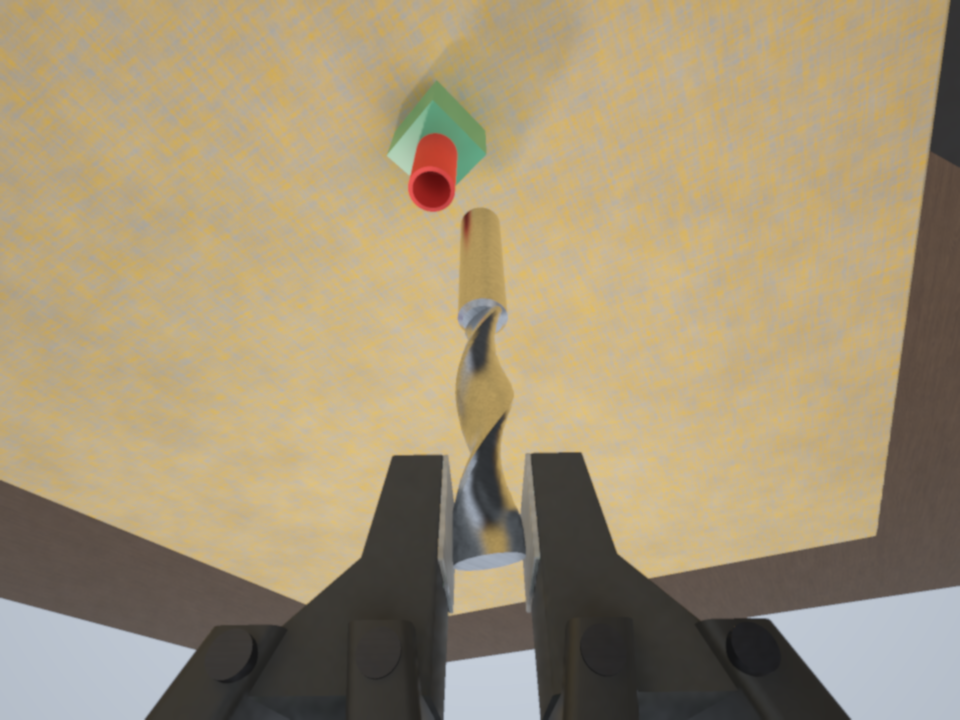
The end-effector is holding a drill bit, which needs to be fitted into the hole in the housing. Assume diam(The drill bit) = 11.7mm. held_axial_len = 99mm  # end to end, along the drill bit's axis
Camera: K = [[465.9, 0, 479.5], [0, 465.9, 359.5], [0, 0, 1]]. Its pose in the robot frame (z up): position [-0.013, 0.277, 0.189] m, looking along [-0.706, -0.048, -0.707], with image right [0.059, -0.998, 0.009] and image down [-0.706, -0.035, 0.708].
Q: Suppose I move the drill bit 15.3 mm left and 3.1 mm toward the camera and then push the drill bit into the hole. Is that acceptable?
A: Yes. It's already straight, so go ahead.
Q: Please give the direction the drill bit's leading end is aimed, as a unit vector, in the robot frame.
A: [0.01, 0.00, -1.00]
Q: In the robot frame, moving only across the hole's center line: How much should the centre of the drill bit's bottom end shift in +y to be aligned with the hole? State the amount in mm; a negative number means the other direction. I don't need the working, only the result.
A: 15.2
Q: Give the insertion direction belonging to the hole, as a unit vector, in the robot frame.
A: [0.00, 0.00, -1.00]
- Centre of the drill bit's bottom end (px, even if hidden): x=480, y=223
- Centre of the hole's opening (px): x=431, y=190
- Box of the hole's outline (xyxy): [412, 171, 450, 207]
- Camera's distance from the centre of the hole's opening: 15.4 cm
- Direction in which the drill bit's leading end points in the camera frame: [-0.01, -0.71, 0.70]
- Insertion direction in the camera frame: [-0.01, -0.71, 0.71]
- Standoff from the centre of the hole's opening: 12.7 mm
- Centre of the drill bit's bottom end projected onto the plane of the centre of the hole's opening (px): x=480, y=203
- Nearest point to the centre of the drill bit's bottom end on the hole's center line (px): x=428, y=209
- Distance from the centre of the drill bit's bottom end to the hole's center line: 15.6 mm
